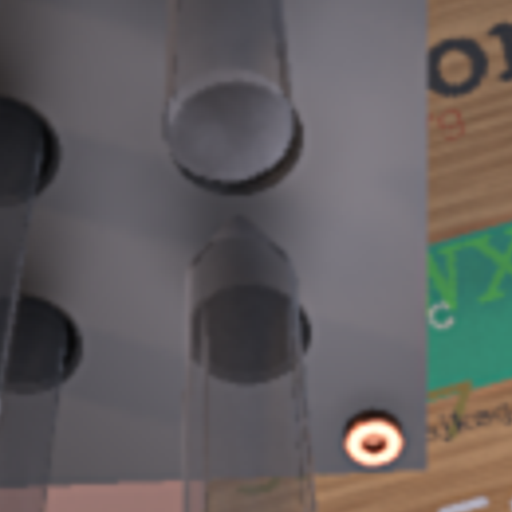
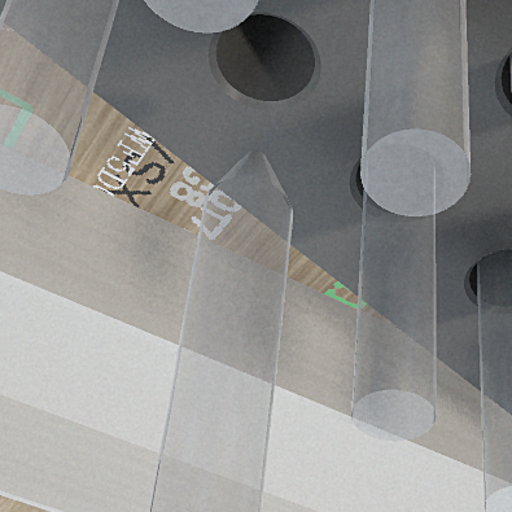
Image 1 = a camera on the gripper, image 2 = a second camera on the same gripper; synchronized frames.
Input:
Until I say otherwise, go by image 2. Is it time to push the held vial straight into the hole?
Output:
Yes. It's lined up and straight, so push it straight in.
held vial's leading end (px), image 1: (239, 226)
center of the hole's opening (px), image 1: (236, 139)
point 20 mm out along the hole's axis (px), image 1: (240, 262)
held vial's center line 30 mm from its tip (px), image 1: (247, 470)
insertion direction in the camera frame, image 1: [0.01, -0.45, 0.90]
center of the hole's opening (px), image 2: (265, 63)
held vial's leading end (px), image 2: (256, 159)
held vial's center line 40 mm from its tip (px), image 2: (210, 478)
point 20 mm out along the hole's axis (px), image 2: (247, 183)
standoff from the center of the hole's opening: 0.0156 m
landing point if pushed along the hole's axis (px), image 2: (269, 67)
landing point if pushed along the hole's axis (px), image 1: (236, 133)
